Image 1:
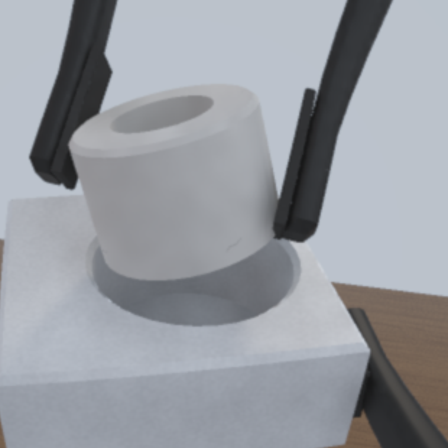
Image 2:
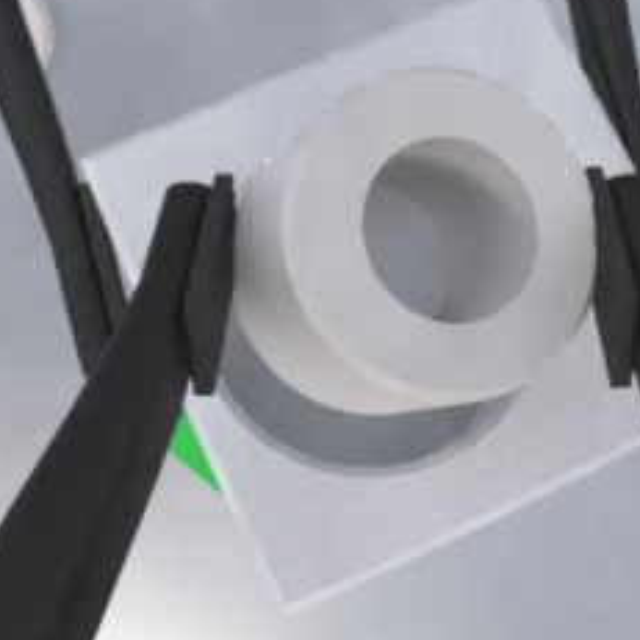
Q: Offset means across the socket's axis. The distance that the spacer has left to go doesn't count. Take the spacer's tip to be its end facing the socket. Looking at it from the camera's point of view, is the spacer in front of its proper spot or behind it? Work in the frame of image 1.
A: front
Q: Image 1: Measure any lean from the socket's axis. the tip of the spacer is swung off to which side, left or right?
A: right
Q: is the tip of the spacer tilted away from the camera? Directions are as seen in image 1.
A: no
